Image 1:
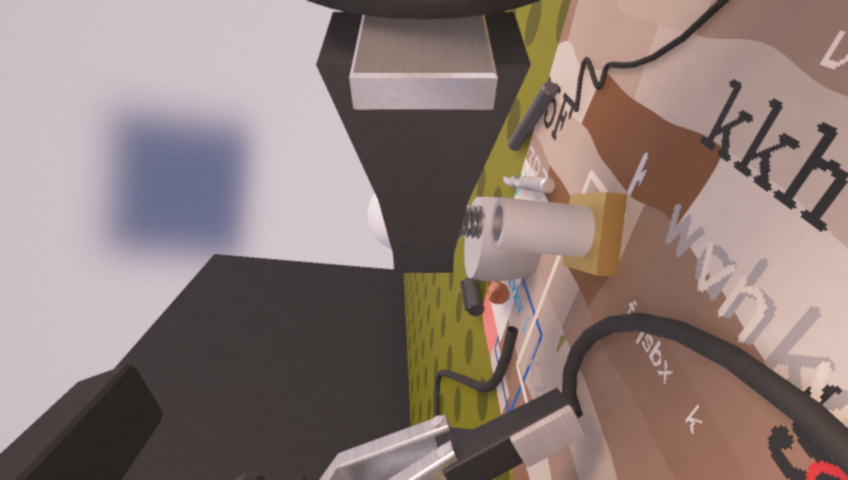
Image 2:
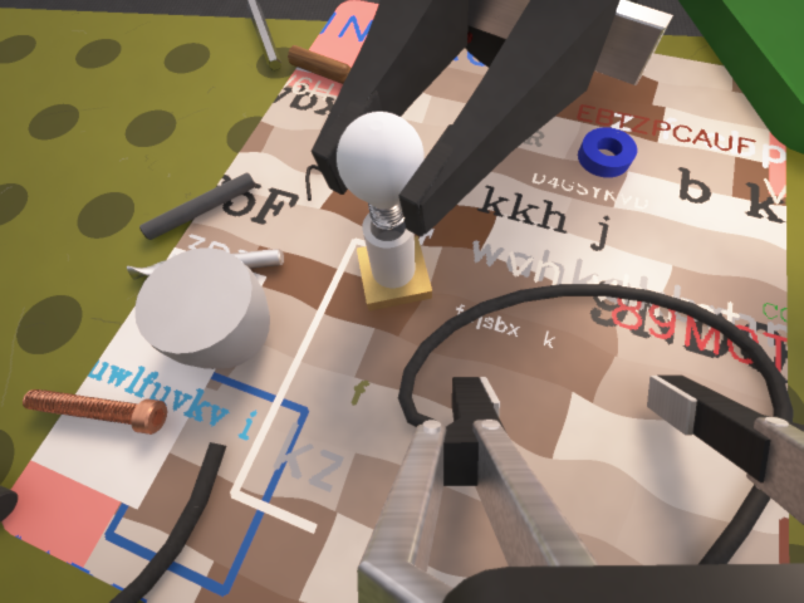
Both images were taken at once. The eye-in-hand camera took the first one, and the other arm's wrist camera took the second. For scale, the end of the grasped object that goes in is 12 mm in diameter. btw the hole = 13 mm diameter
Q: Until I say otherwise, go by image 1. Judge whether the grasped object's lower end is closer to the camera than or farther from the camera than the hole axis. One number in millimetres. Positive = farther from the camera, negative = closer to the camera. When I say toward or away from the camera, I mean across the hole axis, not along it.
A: -0.3

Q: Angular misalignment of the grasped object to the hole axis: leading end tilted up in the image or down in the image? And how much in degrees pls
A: 0.0 deg

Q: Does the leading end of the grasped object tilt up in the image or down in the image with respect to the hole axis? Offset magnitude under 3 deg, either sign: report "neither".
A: neither

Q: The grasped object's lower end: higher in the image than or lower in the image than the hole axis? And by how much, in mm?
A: 0.3 mm lower
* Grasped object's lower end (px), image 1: [480, 222]
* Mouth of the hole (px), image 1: [497, 223]
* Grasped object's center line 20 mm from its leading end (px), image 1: [424, 216]
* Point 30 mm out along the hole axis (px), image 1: [413, 214]
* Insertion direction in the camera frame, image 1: [0.99, 0.09, 0.10]
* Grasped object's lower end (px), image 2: [387, 216]
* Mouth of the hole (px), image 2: [387, 226]
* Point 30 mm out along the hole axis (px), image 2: [380, 166]
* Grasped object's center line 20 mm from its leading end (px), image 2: [382, 176]
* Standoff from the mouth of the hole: 6.1 mm
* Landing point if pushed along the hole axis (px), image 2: [388, 226]
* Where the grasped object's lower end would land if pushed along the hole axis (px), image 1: [497, 224]
